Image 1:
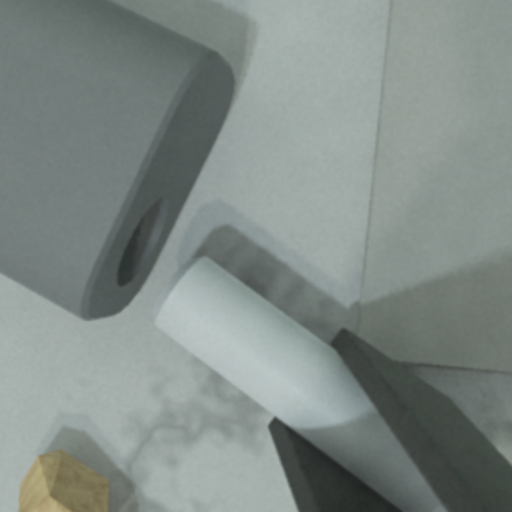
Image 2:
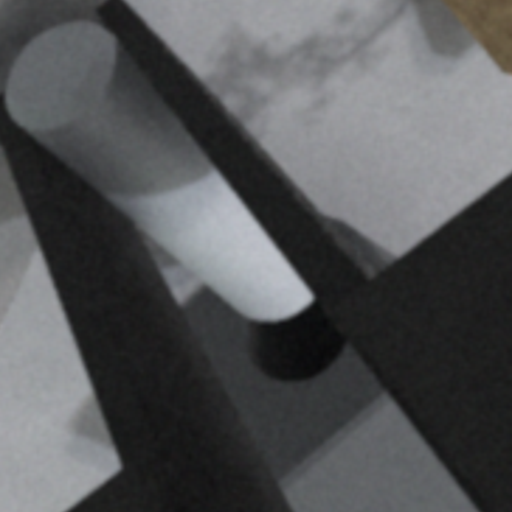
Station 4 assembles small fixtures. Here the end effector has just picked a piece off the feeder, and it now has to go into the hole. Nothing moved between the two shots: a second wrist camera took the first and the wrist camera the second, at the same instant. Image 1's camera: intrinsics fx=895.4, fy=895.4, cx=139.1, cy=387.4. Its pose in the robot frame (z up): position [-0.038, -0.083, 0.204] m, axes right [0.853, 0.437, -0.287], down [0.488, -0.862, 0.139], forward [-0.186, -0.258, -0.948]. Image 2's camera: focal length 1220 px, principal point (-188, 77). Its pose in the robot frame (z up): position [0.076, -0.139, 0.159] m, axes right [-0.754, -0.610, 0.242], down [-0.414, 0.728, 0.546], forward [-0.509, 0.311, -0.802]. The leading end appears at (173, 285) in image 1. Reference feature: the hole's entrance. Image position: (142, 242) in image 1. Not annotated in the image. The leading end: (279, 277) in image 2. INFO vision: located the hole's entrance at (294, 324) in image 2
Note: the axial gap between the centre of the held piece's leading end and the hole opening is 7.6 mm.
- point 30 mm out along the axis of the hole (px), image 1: (299, 326)
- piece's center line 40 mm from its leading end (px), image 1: (365, 427)
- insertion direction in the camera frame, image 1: [-0.85, -0.49, 0.19]
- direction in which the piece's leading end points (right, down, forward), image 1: [-0.78, -0.60, 0.15]
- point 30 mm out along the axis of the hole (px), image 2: (166, 252)
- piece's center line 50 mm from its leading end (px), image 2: (85, 98)
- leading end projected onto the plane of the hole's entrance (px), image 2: (308, 294)
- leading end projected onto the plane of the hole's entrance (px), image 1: (135, 265)
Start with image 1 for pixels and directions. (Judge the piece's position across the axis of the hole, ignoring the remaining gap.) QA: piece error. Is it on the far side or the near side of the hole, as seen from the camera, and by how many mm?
Far side, 2.5 mm
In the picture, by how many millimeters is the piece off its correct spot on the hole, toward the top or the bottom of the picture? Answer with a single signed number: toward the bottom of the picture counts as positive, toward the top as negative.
+3.9 mm
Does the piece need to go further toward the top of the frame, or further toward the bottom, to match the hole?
Further toward the top
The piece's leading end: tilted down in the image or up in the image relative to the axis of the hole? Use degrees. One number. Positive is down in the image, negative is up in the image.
-7.9
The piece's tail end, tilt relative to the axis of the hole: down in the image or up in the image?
down
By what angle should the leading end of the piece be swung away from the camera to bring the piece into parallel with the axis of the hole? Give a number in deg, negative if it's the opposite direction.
0.8
